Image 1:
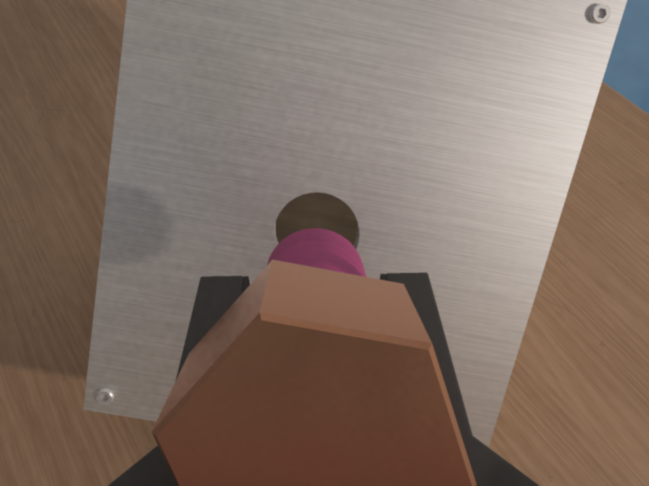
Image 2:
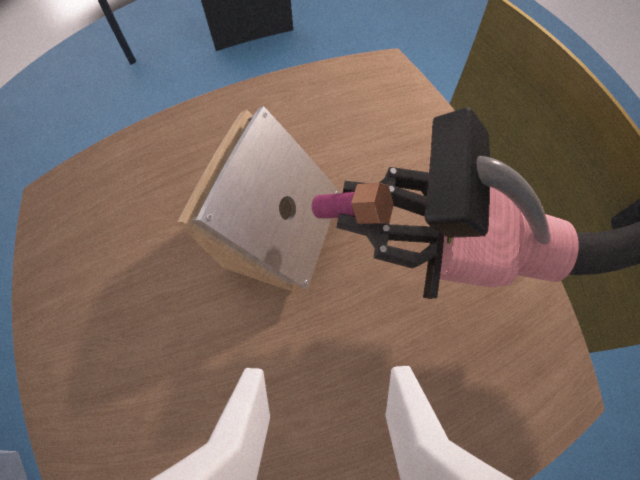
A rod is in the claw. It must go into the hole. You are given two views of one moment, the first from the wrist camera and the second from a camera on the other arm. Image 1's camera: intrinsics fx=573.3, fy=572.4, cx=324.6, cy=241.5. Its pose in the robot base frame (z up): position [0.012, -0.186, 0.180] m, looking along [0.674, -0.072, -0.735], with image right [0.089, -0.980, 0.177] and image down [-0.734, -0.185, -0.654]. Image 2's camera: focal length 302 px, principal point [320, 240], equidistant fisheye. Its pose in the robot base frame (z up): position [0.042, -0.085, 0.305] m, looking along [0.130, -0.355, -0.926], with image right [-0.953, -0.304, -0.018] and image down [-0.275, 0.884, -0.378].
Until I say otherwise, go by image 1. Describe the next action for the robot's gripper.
It's lined up and straight, so push it straight in.
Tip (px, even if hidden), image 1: [314, 272]
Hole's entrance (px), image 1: [316, 234]
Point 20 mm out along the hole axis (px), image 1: [317, 256]
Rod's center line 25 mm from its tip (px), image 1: [315, 322]
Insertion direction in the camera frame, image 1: [-0.02, -0.25, 0.97]
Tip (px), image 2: [317, 206]
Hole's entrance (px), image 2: [287, 208]
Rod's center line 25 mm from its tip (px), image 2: [343, 205]
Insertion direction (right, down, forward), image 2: [-0.79, -0.02, 0.62]
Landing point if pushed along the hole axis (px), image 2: [287, 208]
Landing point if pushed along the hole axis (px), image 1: [314, 231]
